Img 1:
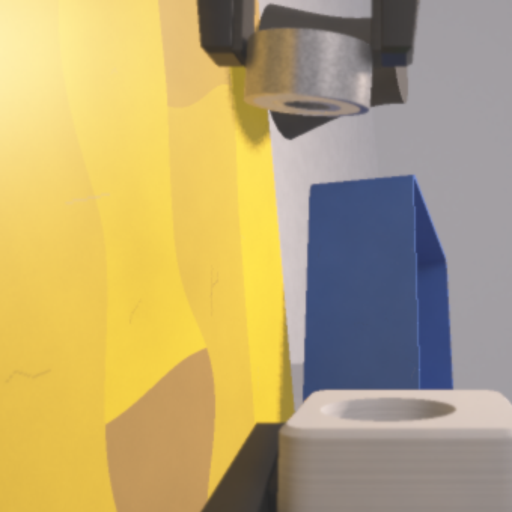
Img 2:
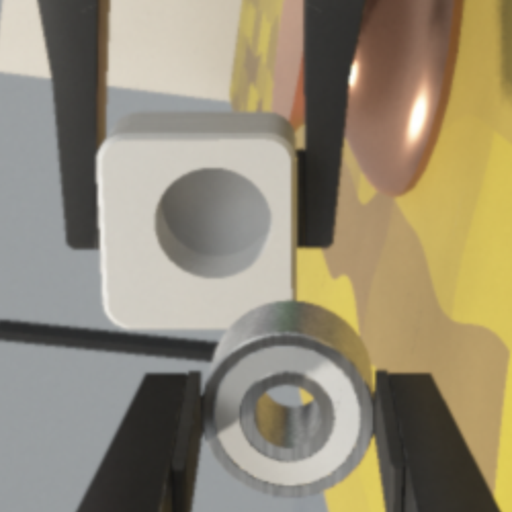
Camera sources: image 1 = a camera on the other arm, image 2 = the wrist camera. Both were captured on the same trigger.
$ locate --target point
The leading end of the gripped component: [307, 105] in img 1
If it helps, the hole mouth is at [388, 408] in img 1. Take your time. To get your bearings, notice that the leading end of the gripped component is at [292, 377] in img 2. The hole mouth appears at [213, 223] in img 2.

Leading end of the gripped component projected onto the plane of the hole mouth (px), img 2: [290, 233]
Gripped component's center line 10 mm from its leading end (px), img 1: [310, 57]
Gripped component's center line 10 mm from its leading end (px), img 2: [288, 408]
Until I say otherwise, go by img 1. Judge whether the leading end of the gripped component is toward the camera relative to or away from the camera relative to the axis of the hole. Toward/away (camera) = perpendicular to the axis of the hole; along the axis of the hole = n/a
Away
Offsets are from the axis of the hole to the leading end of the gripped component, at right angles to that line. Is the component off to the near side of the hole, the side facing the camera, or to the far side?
far
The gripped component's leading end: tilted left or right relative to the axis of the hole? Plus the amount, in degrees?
Left, 3 deg
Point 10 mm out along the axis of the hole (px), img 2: [209, 241]
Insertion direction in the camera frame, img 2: [0.00, -0.21, 0.98]
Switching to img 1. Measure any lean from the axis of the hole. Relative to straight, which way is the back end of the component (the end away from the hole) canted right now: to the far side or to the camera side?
Camera side
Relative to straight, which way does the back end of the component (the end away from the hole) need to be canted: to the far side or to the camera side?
Far side
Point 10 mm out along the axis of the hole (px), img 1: [388, 355]
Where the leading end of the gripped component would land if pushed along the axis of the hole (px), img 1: [301, 406]
